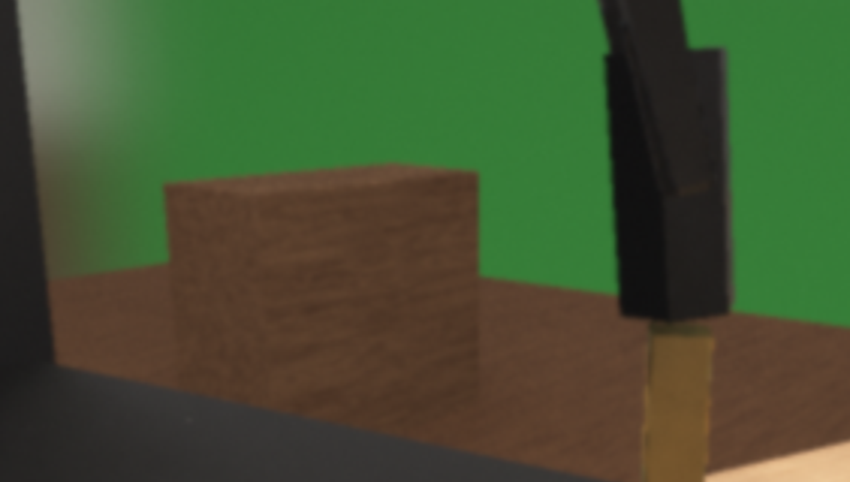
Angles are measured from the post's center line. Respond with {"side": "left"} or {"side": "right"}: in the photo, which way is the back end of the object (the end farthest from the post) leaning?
{"side": "left"}
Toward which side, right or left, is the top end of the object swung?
left
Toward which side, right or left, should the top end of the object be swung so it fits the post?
right
